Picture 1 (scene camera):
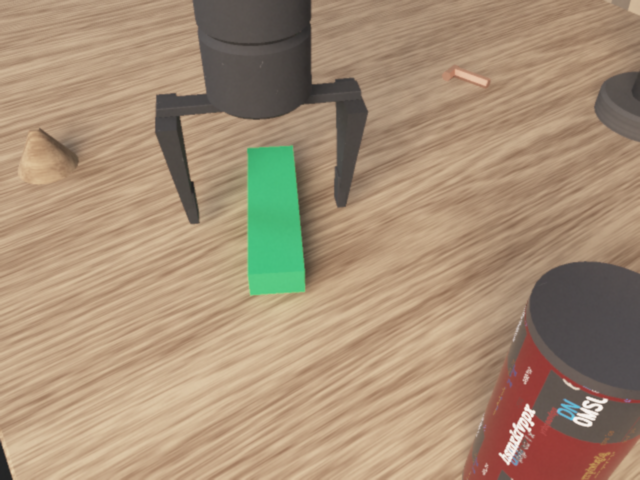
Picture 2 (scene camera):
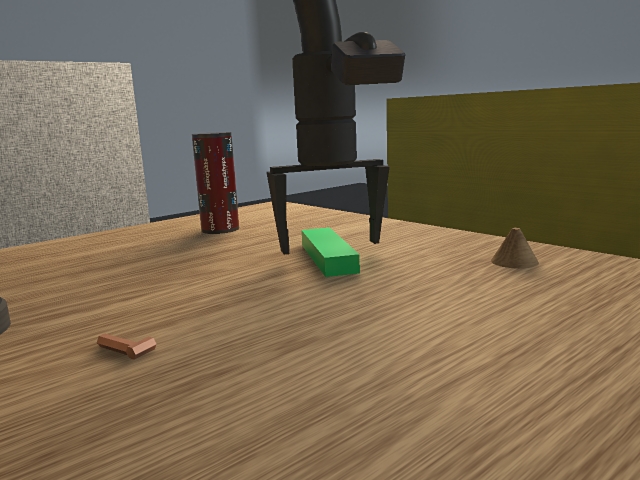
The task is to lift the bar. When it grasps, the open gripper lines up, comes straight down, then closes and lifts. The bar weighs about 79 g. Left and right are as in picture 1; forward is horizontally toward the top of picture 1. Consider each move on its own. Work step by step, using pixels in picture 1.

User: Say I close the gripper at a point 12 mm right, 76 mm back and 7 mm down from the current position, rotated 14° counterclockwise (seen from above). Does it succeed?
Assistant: Open fingertips: [206, 324] and [350, 276]
Their height above the table: 5 mm
Way in: clear.
The fingers overlap it by 14 mm from their tips.
They only catch its edge, so the first finger pushes it aside.
Answer: No

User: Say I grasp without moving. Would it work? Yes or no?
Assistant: Open fingertips: [199, 217] and [335, 202]
Their height above the table: 12 mm
Way in: clear.
The fingers overlap it by 7 mm from their tips.
Width at the pads: 35 mm
Once gripped, the pads press on it head-on.
Weight: about 79 g
Center of mass: [273, 213], 2 mm horizontally from the middle of where it's gripped
The pads can hold that.
Answer: Yes
